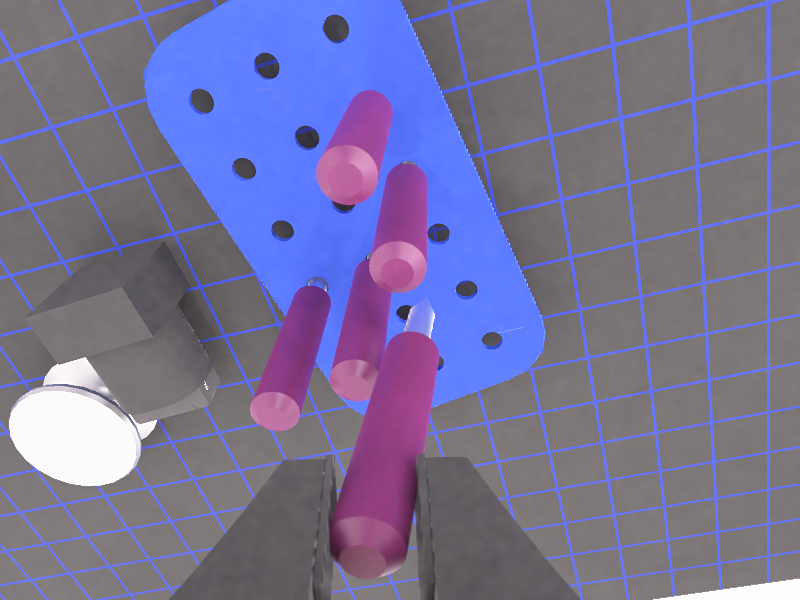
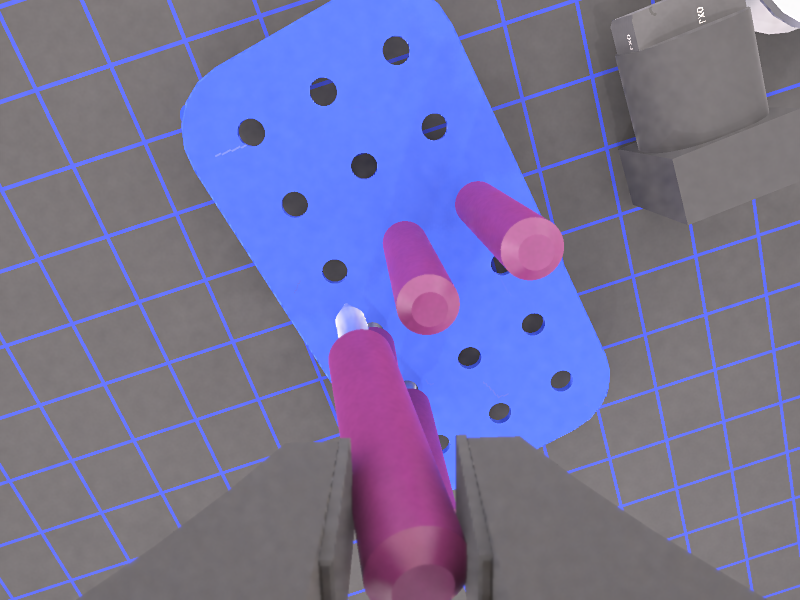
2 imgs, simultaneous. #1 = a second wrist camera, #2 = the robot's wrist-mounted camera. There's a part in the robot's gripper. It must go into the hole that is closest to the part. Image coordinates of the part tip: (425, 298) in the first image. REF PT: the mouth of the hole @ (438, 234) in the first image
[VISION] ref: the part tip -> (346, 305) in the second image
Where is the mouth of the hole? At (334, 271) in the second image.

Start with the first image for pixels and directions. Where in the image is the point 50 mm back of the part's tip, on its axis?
(384, 470)

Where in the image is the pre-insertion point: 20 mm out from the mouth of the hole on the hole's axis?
(439, 271)

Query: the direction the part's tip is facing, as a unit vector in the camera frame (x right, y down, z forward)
[0.12, -0.44, 0.89]

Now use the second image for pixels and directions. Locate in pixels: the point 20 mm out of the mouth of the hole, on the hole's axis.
(332, 299)

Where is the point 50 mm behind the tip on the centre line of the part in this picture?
(393, 479)

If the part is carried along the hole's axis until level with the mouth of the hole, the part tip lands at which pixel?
(347, 264)

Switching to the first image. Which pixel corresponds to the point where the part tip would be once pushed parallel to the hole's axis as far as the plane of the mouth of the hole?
(426, 239)

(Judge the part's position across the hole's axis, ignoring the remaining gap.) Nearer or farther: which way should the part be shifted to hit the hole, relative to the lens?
Nearer

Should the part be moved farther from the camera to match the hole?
No

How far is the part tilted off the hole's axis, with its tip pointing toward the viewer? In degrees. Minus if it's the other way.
-3

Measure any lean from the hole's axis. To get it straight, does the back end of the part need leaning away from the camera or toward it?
Away from the camera

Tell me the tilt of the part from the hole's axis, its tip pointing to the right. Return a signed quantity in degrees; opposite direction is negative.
6

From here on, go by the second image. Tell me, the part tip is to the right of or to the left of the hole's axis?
Right

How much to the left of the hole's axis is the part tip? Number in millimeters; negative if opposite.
-2.8
